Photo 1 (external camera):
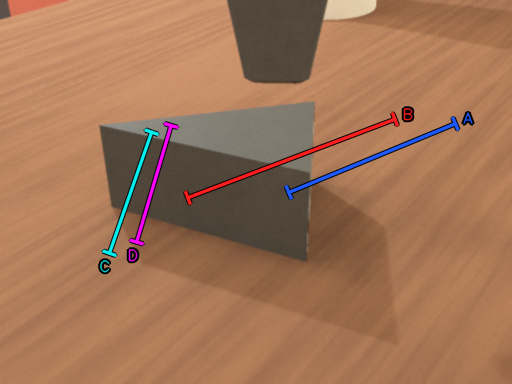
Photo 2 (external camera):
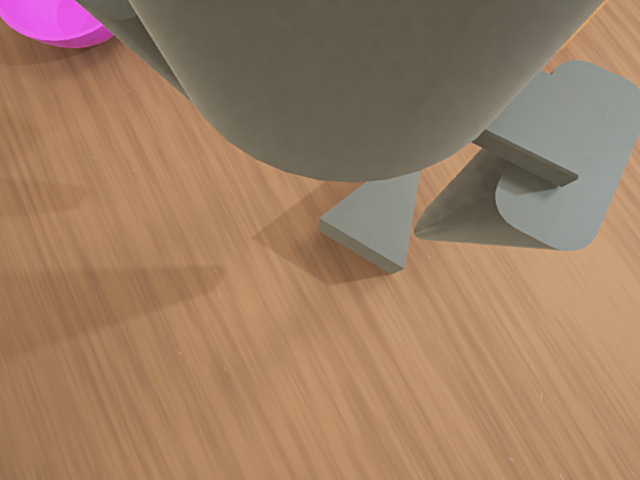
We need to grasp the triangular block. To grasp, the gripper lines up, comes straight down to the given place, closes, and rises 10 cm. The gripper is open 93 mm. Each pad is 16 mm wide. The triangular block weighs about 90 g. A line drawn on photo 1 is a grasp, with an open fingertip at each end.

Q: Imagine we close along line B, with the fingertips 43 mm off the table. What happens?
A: The fingers miss it, and close on air.

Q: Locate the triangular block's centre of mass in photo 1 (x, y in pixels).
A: (241, 173)
